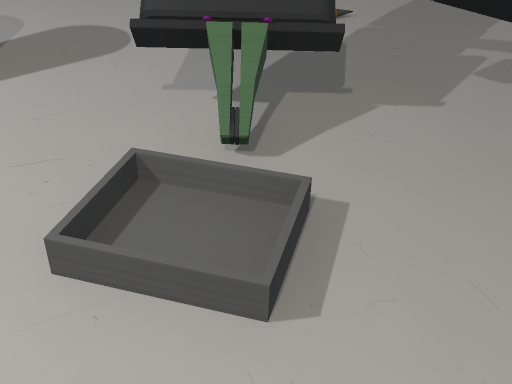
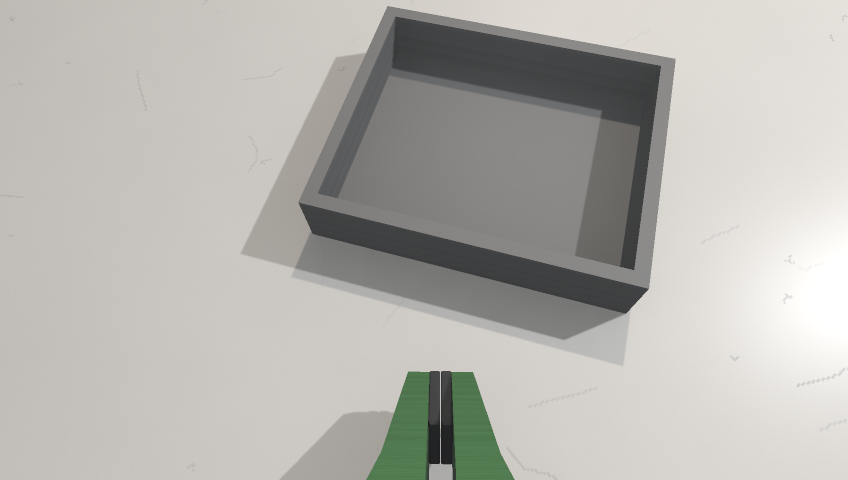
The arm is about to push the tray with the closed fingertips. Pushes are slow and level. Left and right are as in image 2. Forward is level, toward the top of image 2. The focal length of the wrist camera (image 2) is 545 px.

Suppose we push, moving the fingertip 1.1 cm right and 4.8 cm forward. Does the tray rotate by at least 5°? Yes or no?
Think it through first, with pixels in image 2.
The push goes from (440, 390) to (476, 215).
In image 2, it goes mostly up.
The center of mass is at (494, 152). Projected to the push's height, it's at (496, 142).
The push's line passes through the center of mass.
Pushing up, through the center of mass, slides it with almost no turn.
Answer: No

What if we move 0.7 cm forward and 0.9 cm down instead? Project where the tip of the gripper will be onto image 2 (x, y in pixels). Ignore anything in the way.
(440, 369)

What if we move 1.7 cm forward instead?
(439, 320)
